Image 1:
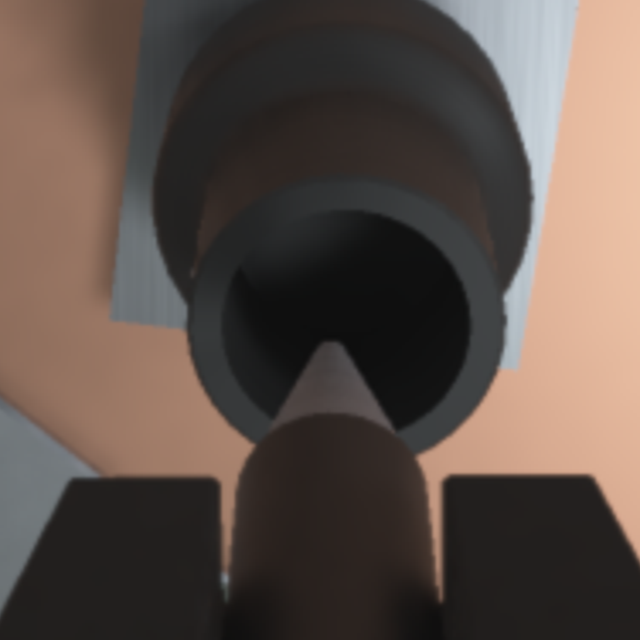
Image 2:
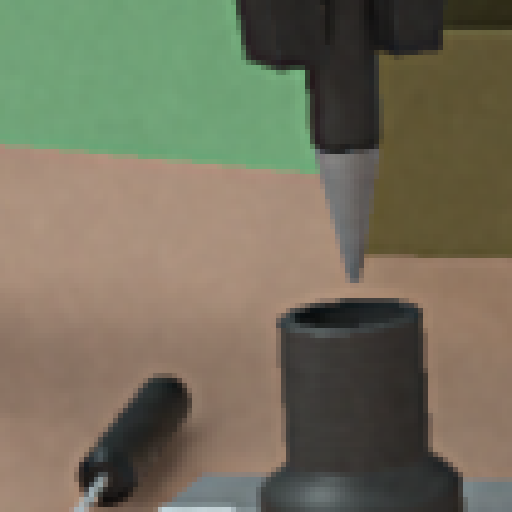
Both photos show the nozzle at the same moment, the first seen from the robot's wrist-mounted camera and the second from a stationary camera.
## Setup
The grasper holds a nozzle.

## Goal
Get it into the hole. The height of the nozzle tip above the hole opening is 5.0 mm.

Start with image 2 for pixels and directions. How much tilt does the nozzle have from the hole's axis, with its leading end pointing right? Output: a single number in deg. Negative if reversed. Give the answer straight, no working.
0

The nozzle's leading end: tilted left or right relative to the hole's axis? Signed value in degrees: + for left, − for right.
0

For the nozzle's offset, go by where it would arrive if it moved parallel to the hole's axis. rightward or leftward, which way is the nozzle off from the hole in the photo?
rightward

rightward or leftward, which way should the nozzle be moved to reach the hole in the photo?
leftward
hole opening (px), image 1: (346, 327)
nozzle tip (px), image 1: (330, 355)
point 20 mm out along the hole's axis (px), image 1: (349, 446)
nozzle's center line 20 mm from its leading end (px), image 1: (331, 483)
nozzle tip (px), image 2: (354, 281)
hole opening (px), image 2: (349, 314)
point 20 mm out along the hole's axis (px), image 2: (342, 188)
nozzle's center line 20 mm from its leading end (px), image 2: (347, 156)
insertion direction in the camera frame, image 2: [0.05, 0.99, 0.13]
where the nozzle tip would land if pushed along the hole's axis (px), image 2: (356, 313)
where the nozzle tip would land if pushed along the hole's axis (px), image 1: (330, 328)
